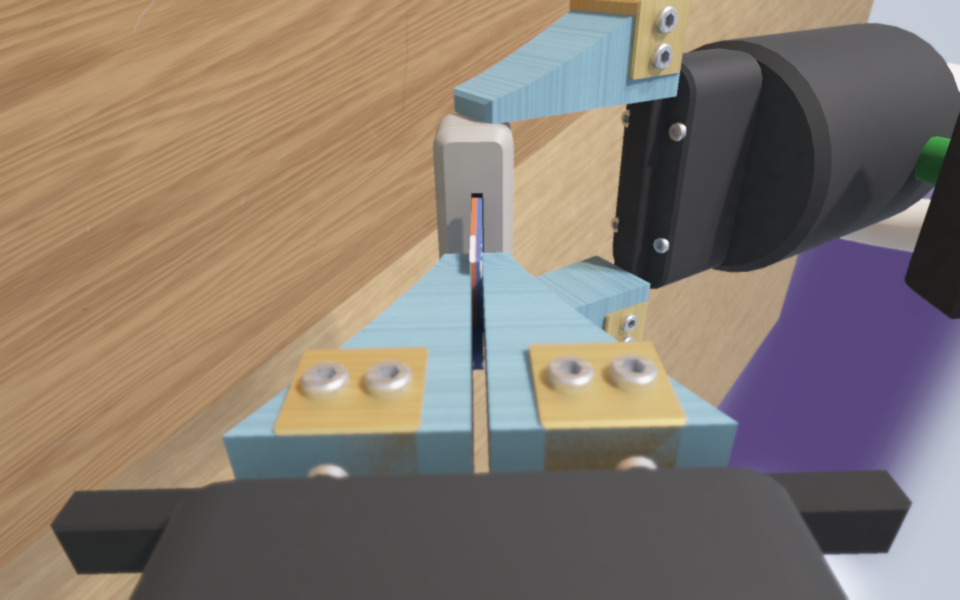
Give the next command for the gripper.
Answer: It's lined up and straight, so guide it straight in.
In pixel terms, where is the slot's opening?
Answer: (478, 242)
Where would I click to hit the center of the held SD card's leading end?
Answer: (478, 246)
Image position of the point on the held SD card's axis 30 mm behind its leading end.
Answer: (477, 313)
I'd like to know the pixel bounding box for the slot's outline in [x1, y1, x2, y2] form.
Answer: [471, 192, 484, 288]
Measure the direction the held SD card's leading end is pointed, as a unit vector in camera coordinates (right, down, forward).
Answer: [0.00, -0.50, 0.87]
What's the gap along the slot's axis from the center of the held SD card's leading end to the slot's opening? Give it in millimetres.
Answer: 2 mm
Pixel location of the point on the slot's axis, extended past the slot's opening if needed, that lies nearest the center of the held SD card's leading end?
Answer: (478, 247)
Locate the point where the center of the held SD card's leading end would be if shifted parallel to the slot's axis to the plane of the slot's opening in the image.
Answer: (478, 242)
